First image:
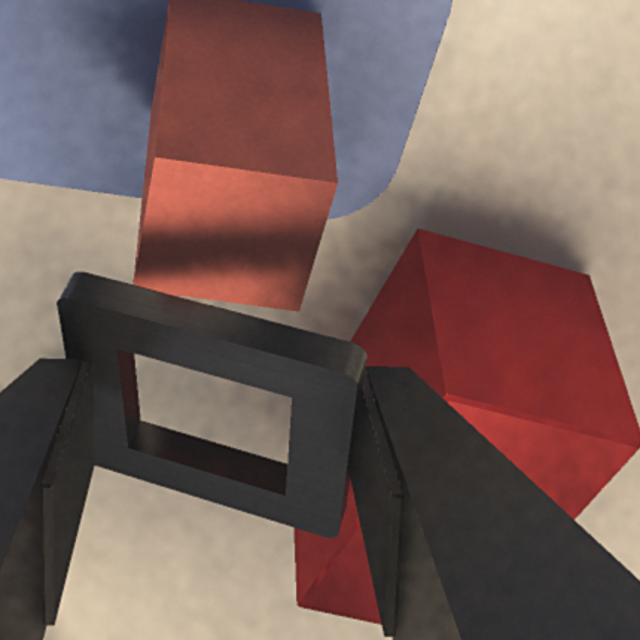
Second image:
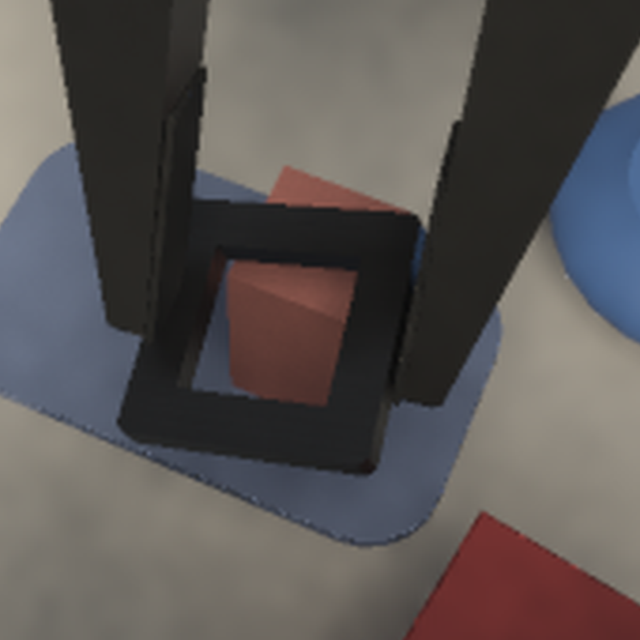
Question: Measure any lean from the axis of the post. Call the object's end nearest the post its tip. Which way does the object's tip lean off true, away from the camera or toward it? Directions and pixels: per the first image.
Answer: Toward
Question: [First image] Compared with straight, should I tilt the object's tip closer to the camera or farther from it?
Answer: Farther from the camera.
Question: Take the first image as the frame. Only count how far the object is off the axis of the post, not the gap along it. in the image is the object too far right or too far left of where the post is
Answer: too far left
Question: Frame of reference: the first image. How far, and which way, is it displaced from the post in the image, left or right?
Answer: 1.4 mm left
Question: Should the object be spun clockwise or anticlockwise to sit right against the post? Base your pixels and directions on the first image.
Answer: clockwise
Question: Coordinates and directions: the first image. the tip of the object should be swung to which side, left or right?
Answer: left
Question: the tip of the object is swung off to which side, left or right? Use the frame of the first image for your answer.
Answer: right
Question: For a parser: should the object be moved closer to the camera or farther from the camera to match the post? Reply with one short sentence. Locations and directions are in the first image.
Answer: It should be moved closer to the camera.
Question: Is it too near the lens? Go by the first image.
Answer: No
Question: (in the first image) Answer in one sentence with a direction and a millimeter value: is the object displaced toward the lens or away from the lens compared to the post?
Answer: It is displaced 18.9 mm away from the lens.
